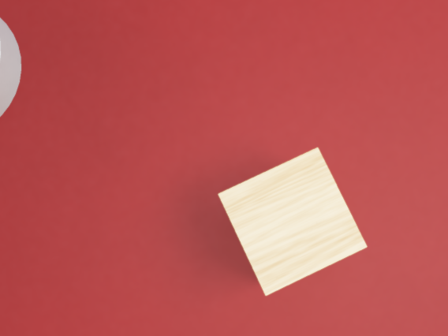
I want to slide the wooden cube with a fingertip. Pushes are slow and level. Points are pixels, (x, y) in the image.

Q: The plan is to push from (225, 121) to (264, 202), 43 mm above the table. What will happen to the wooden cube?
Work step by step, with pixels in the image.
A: In the image, it goes mostly down.
The center of mass is at (288, 223).
The push's line passes left of the center of mass.
Pushing down, left of the center of mass, turns it counterclockwise.
Answer: It slides, and turns counterclockwise by about 20° (seen from above).
